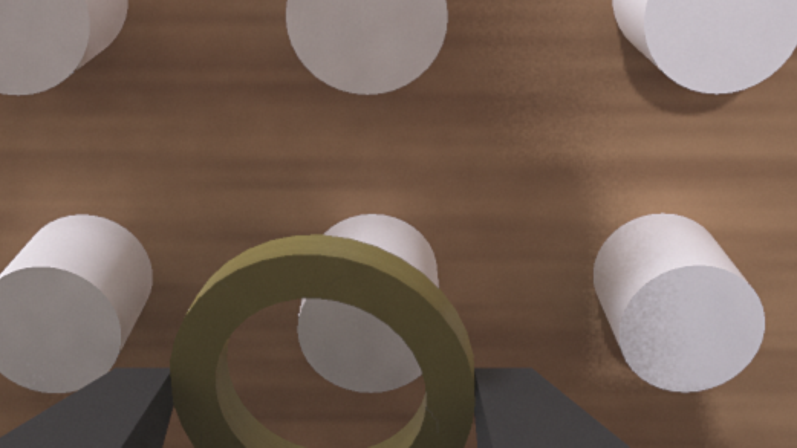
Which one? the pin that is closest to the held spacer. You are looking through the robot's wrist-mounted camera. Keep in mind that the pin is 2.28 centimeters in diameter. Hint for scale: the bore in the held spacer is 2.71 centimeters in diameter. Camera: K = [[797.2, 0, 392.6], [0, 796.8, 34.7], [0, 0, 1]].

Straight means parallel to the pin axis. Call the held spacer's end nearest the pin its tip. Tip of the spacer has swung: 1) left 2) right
2

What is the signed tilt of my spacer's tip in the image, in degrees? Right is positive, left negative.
6°

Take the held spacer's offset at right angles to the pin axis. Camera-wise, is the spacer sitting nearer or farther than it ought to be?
nearer

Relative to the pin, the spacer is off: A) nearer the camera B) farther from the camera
A

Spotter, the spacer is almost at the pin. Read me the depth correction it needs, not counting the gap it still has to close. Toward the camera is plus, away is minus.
-6.8 mm

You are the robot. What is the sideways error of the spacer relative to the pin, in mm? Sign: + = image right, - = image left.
-5.8 mm

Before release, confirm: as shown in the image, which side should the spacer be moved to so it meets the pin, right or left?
Right

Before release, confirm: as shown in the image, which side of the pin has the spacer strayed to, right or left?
Left
